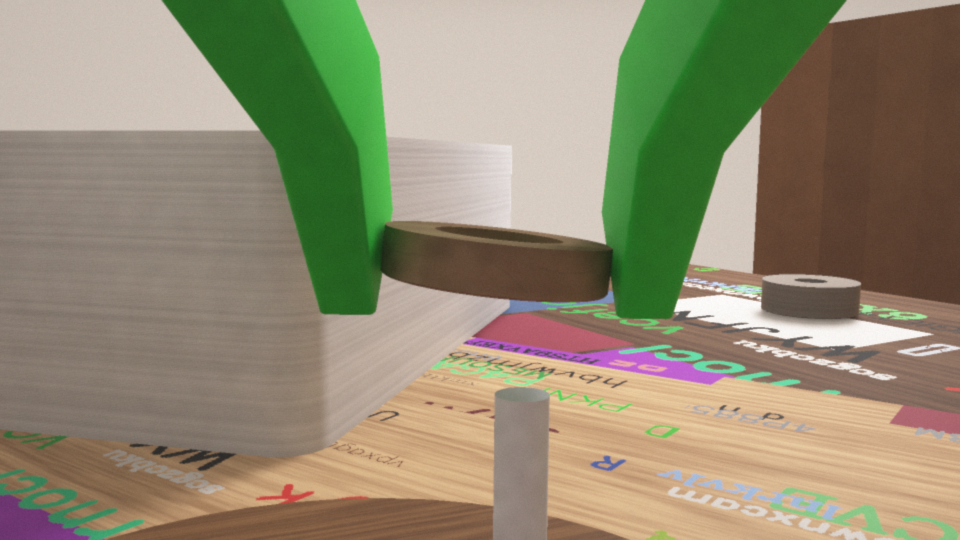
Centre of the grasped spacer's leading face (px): (493, 281)
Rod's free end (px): (522, 394)
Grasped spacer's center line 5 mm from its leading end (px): (497, 244)
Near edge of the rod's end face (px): (522, 402)
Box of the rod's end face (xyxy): [494, 387, 549, 402]
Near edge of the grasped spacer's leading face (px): (491, 298)
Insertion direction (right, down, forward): [-0.01, 0.99, 0.13]
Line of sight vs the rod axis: 74°
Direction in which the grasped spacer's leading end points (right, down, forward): [-0.11, 0.99, 0.12]
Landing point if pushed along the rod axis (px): (492, 368)
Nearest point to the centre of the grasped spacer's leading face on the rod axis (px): (523, 297)
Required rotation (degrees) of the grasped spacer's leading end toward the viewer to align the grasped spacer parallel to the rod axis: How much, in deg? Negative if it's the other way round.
-1
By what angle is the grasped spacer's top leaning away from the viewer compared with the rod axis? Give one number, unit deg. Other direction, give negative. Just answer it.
1
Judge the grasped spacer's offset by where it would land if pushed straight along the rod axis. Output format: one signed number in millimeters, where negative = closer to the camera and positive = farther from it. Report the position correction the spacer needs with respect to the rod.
-12
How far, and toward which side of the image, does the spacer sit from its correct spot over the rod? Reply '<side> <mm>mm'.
left 4mm
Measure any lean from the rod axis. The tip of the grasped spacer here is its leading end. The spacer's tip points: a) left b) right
a
